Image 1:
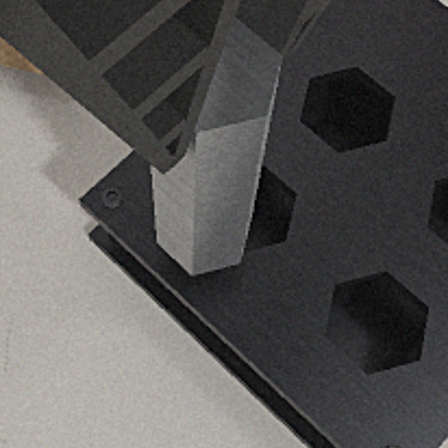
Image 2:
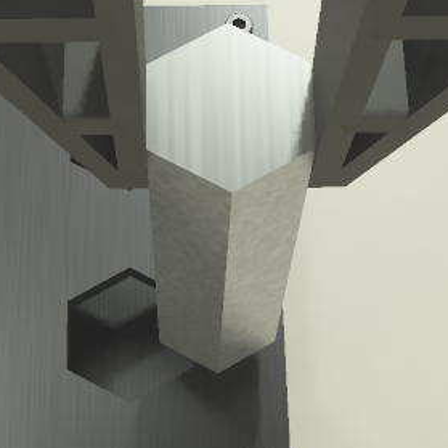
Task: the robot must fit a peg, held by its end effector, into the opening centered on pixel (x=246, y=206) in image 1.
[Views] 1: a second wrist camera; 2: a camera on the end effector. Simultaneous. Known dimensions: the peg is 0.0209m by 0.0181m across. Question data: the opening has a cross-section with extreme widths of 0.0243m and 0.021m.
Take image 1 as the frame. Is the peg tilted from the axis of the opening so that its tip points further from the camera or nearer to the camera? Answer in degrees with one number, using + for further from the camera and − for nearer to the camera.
-1
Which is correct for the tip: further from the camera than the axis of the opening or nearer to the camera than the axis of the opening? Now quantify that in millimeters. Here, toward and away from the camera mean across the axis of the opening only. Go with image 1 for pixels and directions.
nearer, 11.4 mm
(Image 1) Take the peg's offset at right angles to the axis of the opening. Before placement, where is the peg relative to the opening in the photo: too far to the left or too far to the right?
It's too far to the left.
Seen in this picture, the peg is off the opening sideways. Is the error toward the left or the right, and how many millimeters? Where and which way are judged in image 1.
Toward the left, 8.4 mm
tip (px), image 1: x=204, y=231
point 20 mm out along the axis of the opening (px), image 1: x=254, y=169
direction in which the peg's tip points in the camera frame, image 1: [0.01, 0.36, 0.93]
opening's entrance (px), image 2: x=129, y=333
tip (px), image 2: x=216, y=310
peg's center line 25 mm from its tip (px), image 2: x=220, y=245
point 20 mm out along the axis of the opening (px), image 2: x=124, y=286
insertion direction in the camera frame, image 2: [0.00, 0.34, 0.94]
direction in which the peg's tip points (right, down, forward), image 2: [0.00, 0.32, 0.95]
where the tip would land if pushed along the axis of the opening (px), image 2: x=214, y=333
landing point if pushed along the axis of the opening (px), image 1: x=203, y=247
